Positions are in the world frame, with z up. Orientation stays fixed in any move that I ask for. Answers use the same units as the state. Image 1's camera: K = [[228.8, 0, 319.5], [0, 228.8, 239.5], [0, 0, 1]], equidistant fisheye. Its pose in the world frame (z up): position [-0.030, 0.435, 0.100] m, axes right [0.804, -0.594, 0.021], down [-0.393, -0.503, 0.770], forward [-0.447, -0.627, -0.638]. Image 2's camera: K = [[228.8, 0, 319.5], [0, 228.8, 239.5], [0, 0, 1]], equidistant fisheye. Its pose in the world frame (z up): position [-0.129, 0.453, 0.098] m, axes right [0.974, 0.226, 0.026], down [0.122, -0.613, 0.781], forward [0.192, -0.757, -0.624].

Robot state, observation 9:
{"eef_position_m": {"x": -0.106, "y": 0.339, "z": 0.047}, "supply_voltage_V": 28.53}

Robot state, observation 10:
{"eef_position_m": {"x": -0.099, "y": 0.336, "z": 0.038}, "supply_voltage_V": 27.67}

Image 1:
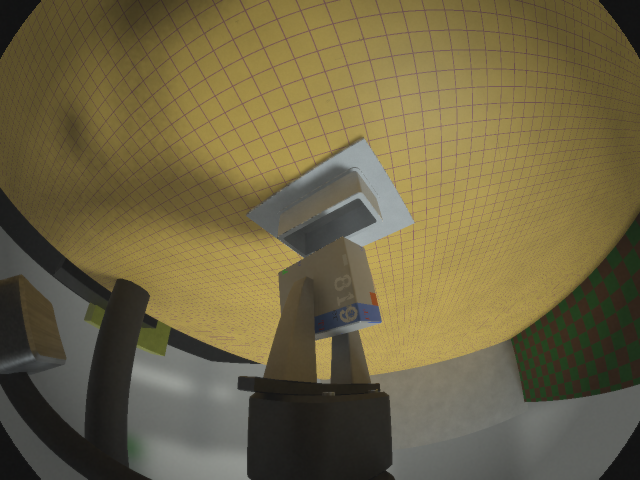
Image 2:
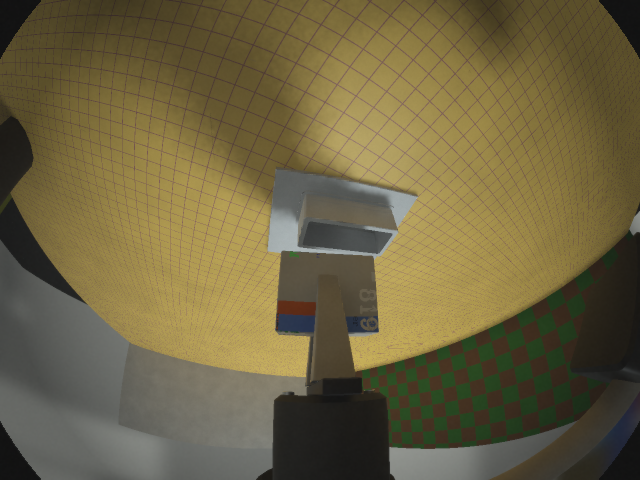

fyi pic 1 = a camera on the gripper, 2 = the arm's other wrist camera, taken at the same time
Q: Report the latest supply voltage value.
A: 27.67 V

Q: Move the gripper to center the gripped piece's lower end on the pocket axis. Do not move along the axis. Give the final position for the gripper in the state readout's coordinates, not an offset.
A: {"x": -0.086, "y": 0.343, "z": 0.038}
